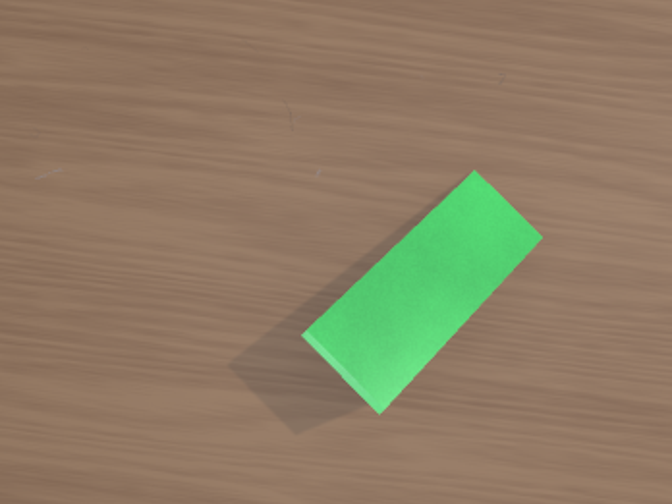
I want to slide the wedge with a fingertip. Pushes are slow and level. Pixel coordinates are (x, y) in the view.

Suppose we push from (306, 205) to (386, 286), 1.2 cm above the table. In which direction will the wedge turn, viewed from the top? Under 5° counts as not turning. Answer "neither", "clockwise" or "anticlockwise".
neither
